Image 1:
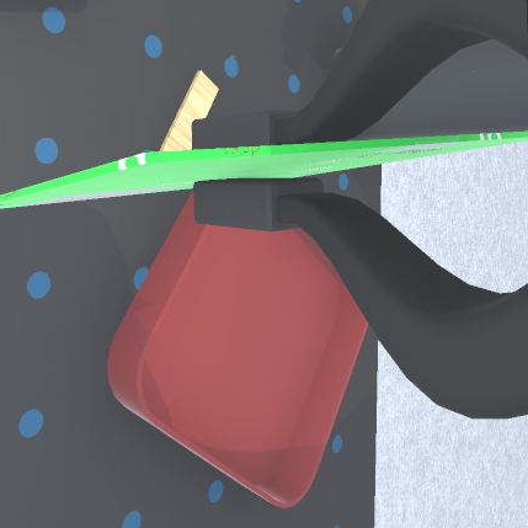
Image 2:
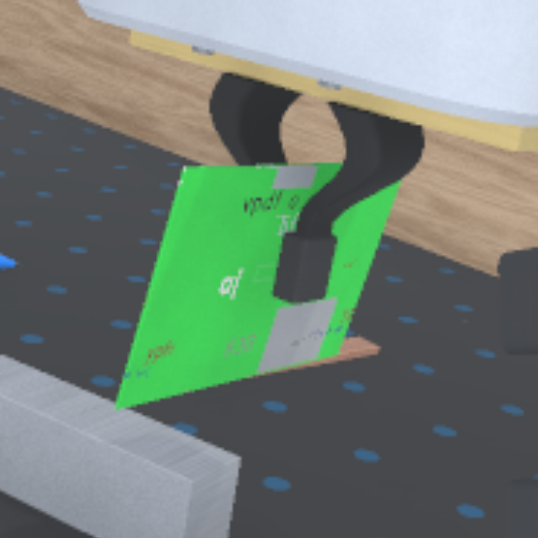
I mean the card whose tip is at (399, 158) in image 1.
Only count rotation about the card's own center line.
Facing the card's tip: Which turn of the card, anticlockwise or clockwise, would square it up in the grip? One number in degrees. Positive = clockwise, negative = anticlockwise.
-8

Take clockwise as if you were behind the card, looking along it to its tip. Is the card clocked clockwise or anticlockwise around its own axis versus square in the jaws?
anticlockwise
